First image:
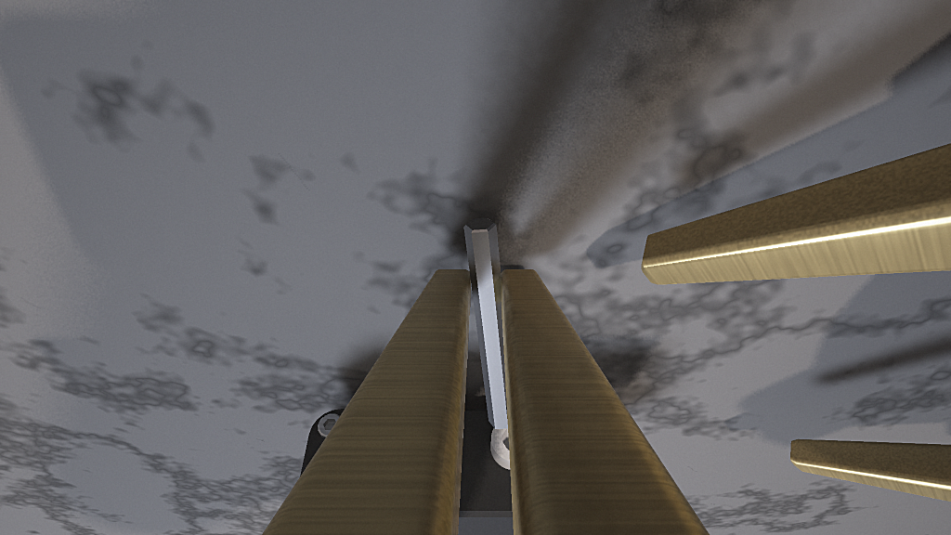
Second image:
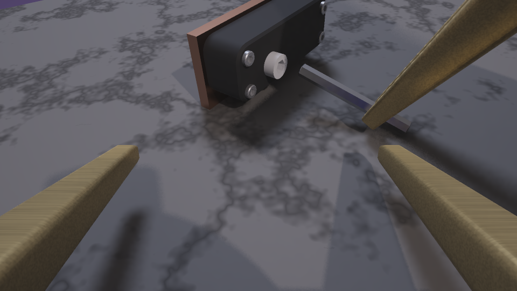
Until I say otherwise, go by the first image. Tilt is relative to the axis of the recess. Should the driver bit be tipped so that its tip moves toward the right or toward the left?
Its tip should move toward the left.
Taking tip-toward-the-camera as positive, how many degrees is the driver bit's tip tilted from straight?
16 degrees
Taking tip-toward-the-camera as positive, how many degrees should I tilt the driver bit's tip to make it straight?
-16 degrees
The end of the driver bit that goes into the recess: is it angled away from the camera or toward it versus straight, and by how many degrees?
Toward the camera, 16°
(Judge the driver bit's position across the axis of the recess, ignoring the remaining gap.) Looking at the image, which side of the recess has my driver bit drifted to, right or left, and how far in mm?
Left, 3.1 mm
